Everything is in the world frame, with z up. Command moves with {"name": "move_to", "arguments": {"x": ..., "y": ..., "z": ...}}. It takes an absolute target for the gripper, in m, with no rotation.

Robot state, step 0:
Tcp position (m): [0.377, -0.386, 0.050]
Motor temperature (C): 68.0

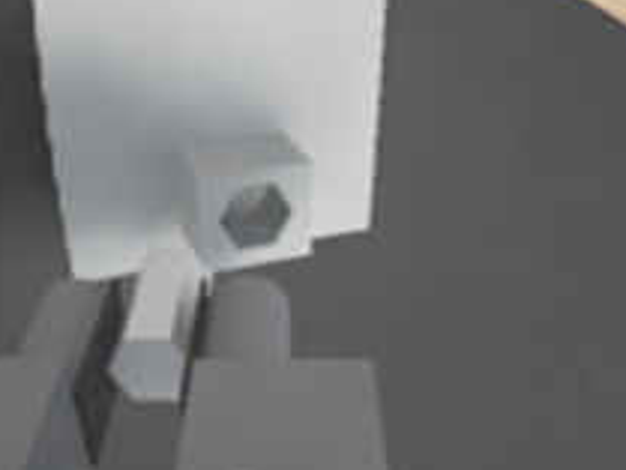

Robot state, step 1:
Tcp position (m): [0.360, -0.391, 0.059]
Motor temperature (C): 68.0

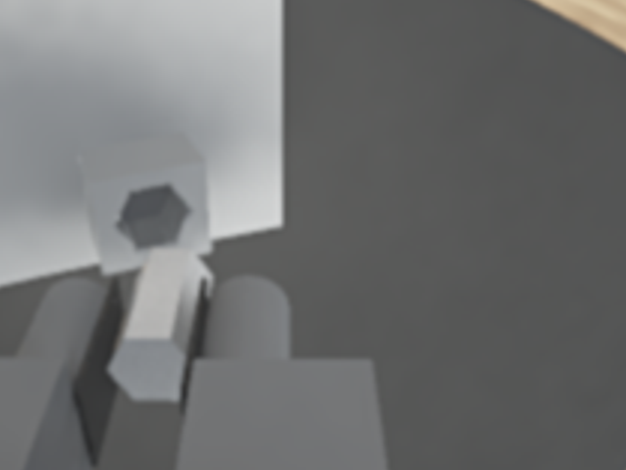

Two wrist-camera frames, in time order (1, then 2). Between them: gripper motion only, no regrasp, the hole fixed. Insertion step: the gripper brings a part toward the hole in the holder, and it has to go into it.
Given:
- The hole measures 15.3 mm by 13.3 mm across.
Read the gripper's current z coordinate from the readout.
0.059 m

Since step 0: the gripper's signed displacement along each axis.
[-0.017, -0.005, 0.009]

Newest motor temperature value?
68.0 C

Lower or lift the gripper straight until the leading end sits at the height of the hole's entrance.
{"name": "move_to", "arguments": {"x": 0.360, "y": -0.391, "z": 0.046}}

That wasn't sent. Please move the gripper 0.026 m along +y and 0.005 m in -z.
{"name": "move_to", "arguments": {"x": 0.360, "y": -0.365, "z": 0.054}}
